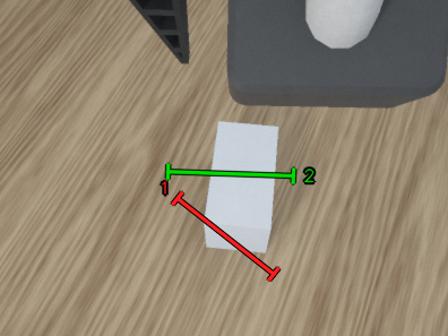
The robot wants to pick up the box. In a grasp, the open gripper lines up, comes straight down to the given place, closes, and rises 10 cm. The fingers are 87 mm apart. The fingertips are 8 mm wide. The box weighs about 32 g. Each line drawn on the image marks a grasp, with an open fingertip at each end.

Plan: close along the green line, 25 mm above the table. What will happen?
It's held firmly, and lifts cleanly.
